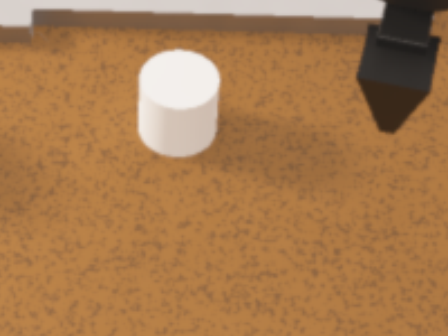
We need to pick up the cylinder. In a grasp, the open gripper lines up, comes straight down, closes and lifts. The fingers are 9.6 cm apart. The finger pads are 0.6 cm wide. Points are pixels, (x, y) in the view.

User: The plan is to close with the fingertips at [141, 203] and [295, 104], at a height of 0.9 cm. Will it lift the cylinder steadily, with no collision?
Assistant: No.
